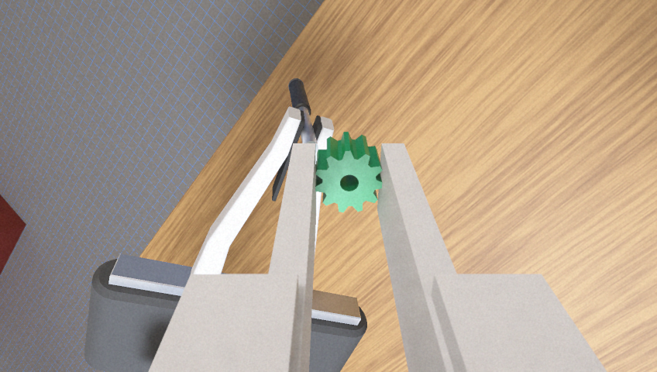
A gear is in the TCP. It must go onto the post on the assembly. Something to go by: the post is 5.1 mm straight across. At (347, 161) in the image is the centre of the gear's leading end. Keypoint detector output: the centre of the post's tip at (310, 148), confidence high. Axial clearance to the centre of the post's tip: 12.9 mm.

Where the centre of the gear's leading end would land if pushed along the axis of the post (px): (341, 145)
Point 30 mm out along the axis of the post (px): (320, 189)
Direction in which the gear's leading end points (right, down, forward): [0.00, -0.48, 0.88]
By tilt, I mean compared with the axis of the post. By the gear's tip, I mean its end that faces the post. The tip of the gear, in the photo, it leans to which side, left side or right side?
right
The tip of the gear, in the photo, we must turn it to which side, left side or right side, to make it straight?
left
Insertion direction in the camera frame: [-0.13, -0.46, 0.88]
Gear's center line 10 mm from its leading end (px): (348, 175)
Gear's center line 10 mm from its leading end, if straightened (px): (353, 175)
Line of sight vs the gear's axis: 25°
